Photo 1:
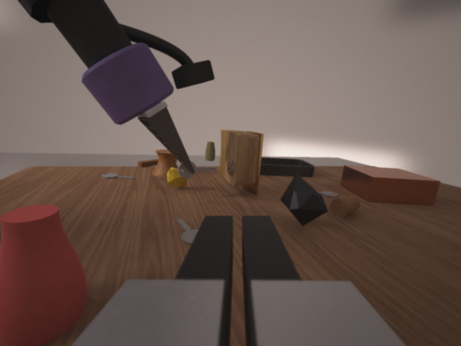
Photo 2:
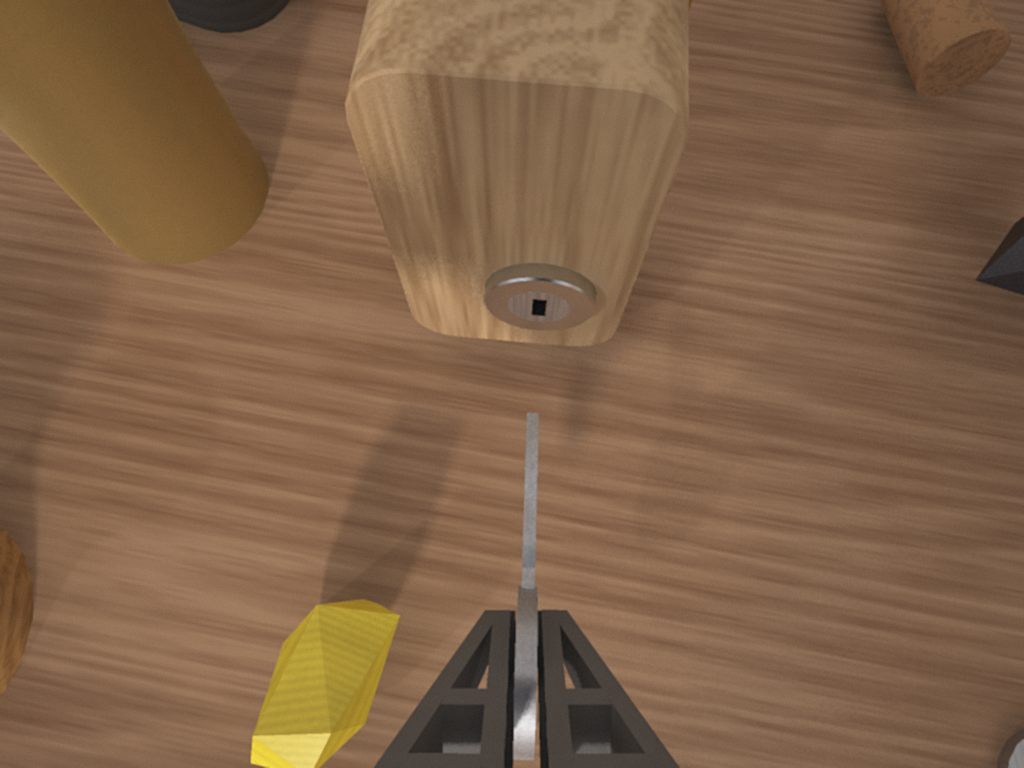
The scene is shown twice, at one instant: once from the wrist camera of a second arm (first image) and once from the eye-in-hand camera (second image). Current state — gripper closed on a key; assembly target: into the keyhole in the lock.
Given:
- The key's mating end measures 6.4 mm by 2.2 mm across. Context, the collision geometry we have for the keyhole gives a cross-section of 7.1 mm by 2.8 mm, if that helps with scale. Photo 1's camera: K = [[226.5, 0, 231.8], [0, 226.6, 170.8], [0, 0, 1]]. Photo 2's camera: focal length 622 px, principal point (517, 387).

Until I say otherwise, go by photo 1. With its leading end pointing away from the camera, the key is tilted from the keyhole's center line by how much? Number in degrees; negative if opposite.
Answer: 3
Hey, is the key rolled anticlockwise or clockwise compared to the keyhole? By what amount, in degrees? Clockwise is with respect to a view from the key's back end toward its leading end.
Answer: Anticlockwise, 1°
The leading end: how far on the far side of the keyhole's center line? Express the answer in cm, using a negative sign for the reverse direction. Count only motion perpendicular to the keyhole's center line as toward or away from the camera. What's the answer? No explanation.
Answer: -0.05
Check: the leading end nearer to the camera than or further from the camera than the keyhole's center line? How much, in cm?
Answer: Nearer, 0.05 cm
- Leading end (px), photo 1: (216, 168)
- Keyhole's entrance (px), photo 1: (229, 168)
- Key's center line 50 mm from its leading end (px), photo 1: (182, 170)
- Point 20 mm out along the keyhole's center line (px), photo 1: (217, 168)
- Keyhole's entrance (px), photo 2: (539, 307)
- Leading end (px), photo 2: (532, 414)
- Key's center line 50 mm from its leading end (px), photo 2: (524, 714)
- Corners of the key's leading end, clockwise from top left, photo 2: (527, 412), (538, 412), (538, 415), (527, 415)
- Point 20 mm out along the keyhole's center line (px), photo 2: (530, 403)
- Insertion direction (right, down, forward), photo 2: [0.09, -0.94, 0.33]
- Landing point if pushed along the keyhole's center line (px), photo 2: (541, 307)
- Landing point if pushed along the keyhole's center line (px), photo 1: (229, 168)
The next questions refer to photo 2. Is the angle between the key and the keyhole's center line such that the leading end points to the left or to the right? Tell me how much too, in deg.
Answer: Left, 3°
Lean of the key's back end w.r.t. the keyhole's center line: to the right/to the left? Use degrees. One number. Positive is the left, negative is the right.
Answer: -3
